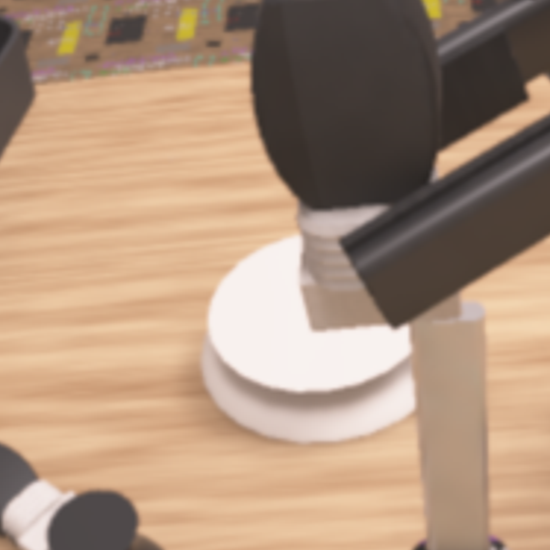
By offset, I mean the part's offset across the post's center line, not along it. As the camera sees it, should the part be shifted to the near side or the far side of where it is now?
the far side
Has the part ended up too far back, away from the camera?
No
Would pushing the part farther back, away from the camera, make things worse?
No
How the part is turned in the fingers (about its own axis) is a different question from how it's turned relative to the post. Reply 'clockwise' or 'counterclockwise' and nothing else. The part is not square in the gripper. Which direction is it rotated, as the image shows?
clockwise
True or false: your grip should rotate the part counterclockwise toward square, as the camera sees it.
True
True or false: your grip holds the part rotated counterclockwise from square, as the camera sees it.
False
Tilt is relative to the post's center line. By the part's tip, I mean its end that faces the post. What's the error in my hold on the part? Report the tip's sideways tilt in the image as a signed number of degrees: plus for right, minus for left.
4°
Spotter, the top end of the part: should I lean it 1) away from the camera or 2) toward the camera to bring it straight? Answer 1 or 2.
2
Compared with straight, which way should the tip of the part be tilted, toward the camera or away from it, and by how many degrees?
Away from the camera, 2°
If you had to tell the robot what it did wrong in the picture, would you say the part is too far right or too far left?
I'd say it's too far left.
